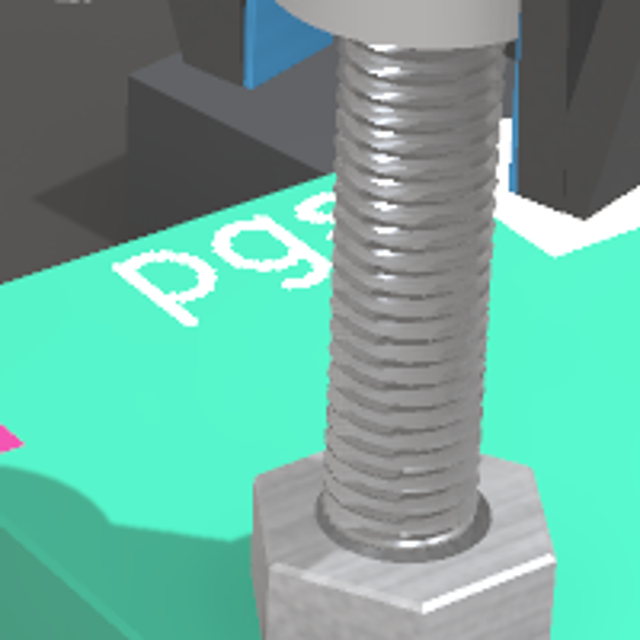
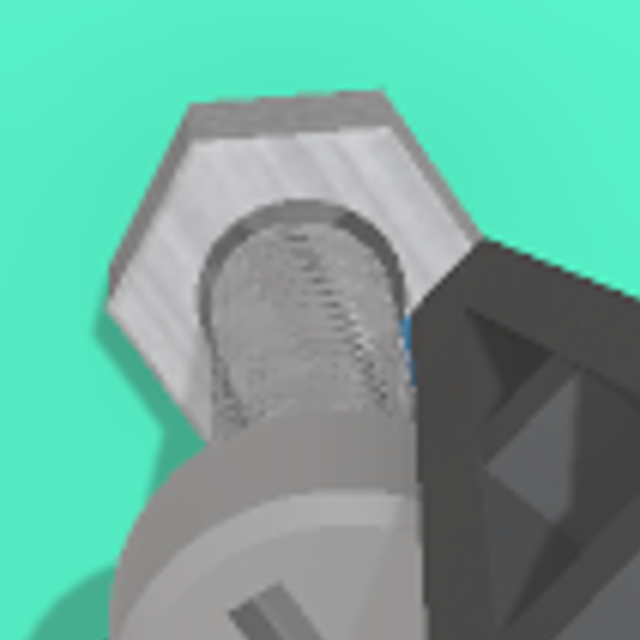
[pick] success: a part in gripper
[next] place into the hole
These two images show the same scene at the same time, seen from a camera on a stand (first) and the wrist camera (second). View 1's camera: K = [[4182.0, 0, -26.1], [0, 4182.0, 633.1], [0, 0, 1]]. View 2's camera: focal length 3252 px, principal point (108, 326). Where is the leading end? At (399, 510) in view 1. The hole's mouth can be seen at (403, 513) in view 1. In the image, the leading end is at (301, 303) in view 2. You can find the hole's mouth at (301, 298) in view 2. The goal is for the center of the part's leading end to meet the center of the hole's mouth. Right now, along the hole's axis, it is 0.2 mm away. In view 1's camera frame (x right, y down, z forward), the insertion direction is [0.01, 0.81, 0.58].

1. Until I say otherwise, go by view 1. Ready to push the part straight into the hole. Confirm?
Yes. It's lined up and straight, so push it straight in.
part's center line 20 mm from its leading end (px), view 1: (413, 235)
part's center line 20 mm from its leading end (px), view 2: (316, 452)
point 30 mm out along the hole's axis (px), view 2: (329, 531)
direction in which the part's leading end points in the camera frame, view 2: [0.02, -0.36, 0.93]
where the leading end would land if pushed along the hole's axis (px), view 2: (301, 302)
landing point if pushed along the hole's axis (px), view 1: (399, 513)
